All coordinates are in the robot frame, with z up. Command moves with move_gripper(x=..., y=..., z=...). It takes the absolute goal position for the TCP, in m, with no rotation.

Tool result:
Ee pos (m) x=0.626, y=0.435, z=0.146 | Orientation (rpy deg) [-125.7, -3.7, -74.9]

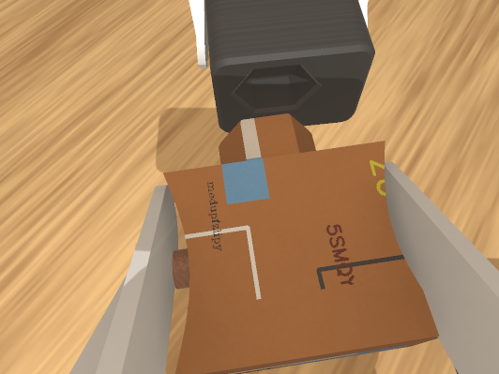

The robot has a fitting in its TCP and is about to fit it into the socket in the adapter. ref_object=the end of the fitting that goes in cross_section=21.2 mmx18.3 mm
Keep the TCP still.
move_gripper(x=0.626, y=0.435, z=0.146)
